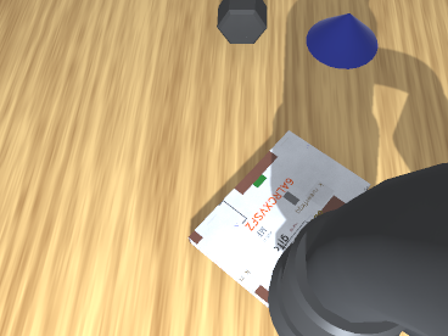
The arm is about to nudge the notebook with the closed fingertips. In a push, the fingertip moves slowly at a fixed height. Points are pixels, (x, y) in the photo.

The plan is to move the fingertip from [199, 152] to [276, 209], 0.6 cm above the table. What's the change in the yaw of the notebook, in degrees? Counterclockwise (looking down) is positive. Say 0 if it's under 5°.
0
